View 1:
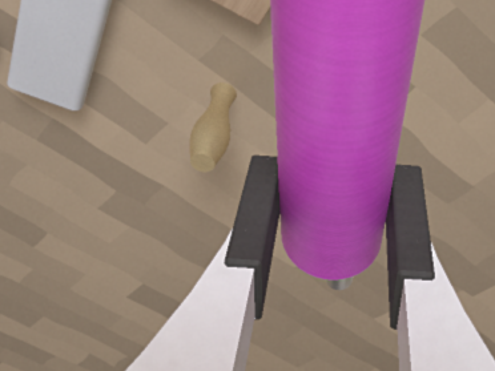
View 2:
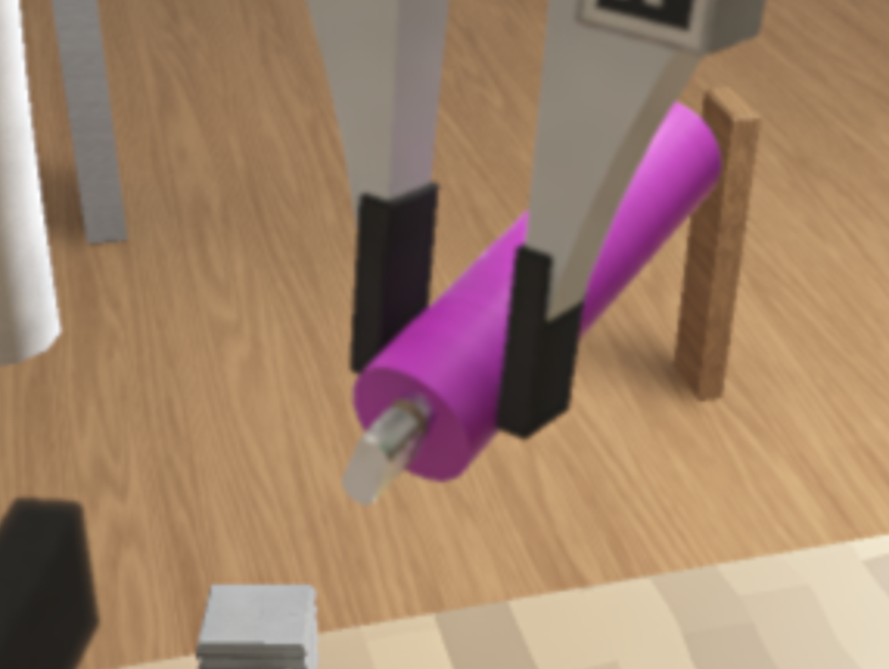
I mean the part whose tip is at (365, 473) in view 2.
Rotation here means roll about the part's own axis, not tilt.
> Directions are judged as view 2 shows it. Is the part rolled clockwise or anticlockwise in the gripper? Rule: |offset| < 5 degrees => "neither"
Clockwise

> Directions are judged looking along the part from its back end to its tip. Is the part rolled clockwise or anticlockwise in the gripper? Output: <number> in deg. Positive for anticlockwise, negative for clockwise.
25

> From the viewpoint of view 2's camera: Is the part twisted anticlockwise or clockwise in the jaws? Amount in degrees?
25 degrees clockwise

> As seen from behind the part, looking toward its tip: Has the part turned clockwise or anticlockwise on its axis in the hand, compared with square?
Anticlockwise
